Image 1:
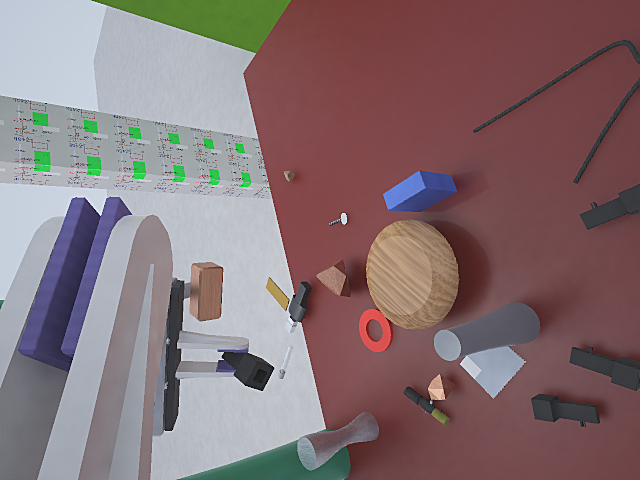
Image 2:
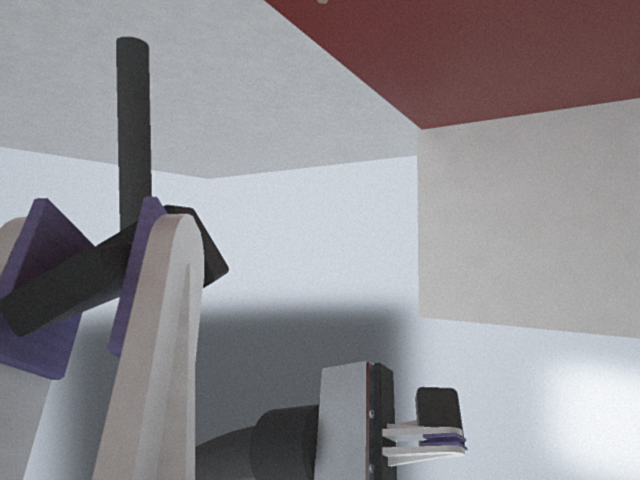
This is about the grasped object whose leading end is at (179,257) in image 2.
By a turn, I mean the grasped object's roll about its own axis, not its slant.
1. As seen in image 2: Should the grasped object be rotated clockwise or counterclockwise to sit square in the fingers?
clockwise
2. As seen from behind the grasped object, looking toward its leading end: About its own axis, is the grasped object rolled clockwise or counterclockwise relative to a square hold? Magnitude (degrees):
30 deg counterclockwise
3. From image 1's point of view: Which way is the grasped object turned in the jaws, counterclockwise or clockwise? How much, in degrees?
30 deg clockwise
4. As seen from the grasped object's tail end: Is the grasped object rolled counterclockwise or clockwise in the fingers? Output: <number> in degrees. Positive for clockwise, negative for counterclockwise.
-30
